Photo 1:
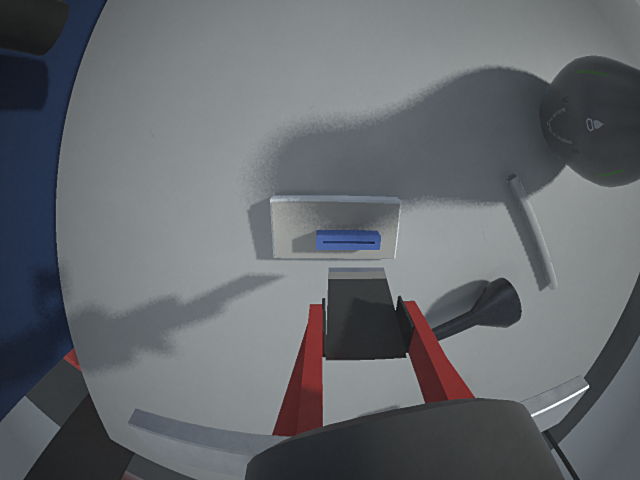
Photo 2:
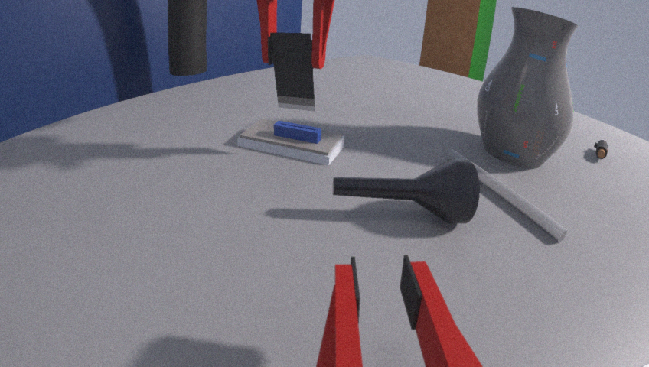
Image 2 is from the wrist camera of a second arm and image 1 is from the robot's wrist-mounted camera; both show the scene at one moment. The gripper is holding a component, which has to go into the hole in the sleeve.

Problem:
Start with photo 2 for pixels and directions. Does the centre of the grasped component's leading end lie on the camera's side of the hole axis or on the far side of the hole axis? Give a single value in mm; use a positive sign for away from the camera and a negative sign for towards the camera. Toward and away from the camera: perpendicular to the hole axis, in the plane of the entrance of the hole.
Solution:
-7.8
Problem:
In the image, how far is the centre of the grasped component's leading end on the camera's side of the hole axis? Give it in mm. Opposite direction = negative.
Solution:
+7.8
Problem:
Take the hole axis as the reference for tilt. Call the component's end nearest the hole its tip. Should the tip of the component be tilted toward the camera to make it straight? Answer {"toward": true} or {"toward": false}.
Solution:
{"toward": true}
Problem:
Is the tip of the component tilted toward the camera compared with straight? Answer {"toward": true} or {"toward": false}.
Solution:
{"toward": false}
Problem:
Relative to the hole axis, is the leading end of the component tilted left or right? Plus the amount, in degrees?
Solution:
right, 5 deg
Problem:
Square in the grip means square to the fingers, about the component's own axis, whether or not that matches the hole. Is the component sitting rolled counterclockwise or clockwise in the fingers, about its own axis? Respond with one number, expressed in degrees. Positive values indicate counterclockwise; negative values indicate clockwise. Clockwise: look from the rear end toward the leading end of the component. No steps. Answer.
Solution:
+1
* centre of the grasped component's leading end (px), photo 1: [356, 268]
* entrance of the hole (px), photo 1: [348, 242]
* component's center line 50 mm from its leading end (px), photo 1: [364, 340]
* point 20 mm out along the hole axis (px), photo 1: [352, 257]
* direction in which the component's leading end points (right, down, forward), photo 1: [0.04, -0.47, 0.88]
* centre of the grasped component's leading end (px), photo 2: [296, 109]
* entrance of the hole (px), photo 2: [297, 126]
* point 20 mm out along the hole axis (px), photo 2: [297, 103]
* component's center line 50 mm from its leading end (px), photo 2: [290, 45]
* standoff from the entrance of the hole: 18.1 mm
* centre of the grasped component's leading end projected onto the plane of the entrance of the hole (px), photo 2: [296, 130]
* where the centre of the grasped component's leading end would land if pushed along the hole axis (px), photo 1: [352, 254]
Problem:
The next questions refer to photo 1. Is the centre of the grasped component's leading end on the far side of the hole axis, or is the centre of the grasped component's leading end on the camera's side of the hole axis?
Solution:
far side
